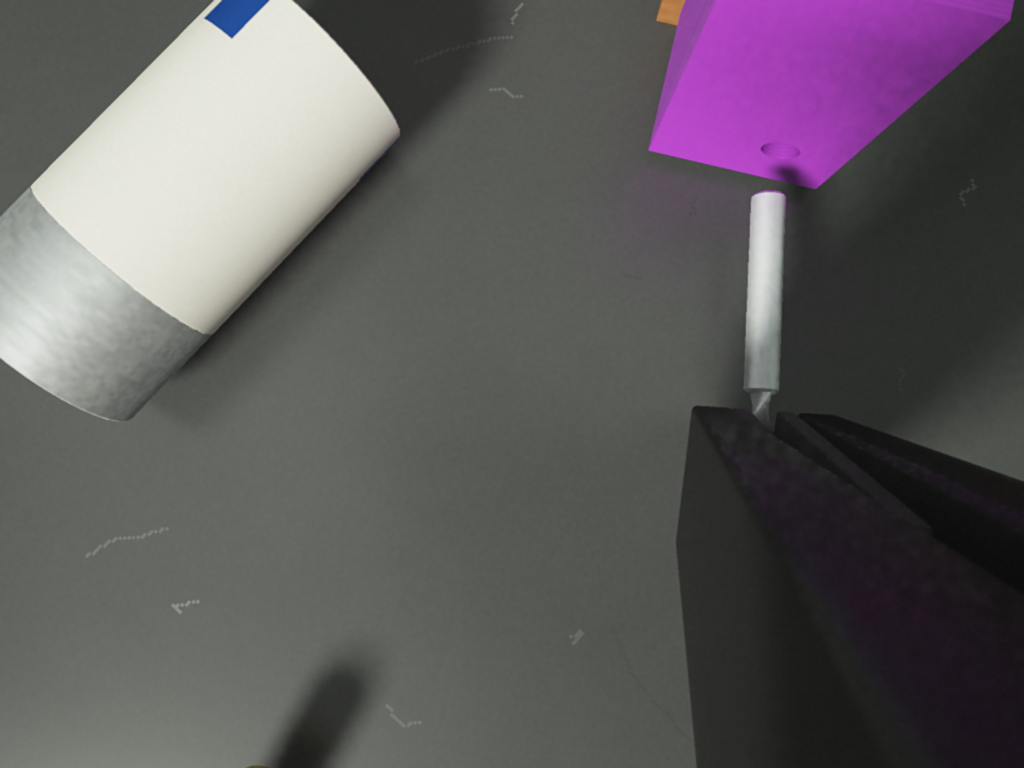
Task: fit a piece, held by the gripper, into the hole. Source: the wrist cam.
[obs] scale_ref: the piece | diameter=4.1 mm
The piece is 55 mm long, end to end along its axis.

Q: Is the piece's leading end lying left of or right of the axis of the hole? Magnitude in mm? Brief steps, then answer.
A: Leading end at (768, 194), hole at (780, 150)
Gap along the axis ≈ 5.8 mm
Pushed straight in, it lands at (778, 151)
Its miss has a component of 2.0 px left
Scale that way ≈ 8.27 px/mm
Offset = 2.0 / 8.27 = 0.2 mm
So: 0.2 mm left
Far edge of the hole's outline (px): (778, 158)
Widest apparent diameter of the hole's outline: 40 px
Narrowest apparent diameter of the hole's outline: 16 px
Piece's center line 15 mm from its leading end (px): (764, 313)
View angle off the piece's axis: 71°
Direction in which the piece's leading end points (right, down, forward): [0.07, -0.99, 0.10]
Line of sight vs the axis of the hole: 67°
